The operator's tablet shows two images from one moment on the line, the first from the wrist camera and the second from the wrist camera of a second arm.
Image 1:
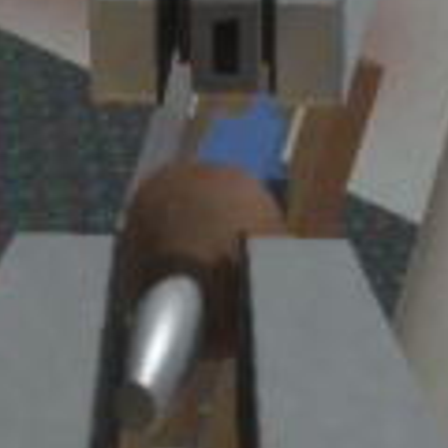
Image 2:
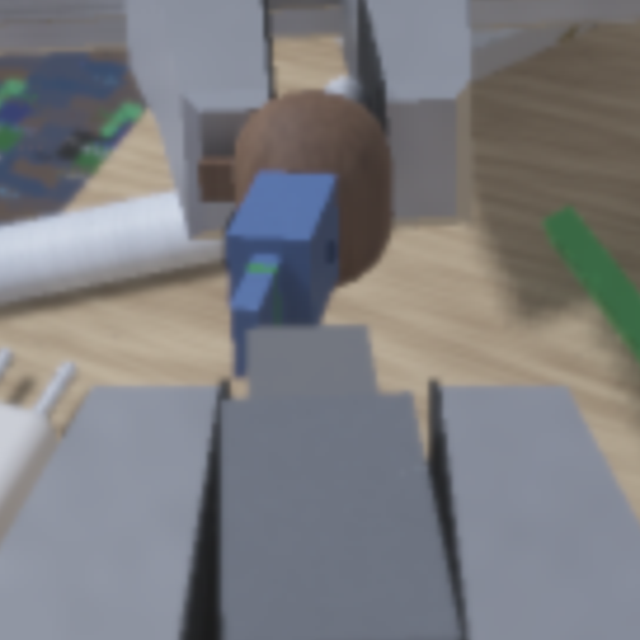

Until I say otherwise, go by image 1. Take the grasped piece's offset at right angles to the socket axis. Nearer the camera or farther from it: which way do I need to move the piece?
Nearer the camera.
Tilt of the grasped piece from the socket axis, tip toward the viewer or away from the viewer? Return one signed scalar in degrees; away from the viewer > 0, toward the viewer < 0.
1
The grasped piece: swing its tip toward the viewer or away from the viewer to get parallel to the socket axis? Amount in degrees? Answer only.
toward, 1°
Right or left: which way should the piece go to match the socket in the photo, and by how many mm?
Left, 3.3 mm
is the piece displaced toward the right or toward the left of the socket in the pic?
toward the right
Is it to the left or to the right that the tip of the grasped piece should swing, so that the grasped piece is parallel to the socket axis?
left
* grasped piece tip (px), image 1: (266, 119)
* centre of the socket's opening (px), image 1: (226, 47)
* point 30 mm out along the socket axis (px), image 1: (231, 216)
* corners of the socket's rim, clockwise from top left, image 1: (213, 19), (238, 19), (239, 75), (213, 75)
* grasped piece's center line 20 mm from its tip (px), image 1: (211, 239)
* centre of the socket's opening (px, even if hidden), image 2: (307, 402)
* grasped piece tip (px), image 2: (245, 344)
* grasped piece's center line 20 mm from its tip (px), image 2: (306, 206)
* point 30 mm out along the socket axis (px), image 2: (286, 181)
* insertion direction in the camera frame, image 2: [0.07, 0.26, -0.96]
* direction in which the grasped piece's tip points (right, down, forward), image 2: [-0.17, 0.27, -0.95]
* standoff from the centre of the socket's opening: 10.5 mm
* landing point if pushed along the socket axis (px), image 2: (248, 438)
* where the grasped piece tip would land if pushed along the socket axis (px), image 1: (261, 68)
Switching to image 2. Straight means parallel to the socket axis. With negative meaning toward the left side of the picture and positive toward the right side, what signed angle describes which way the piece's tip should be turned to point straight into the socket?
+14°
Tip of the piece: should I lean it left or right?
Right.
